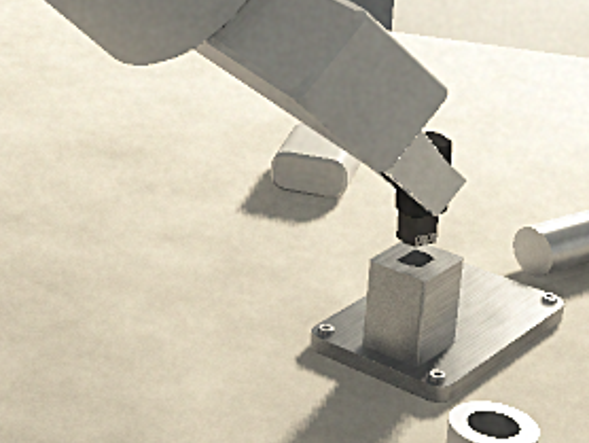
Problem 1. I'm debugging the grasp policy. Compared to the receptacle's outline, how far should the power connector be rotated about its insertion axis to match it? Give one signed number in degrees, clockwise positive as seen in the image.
-24.7°
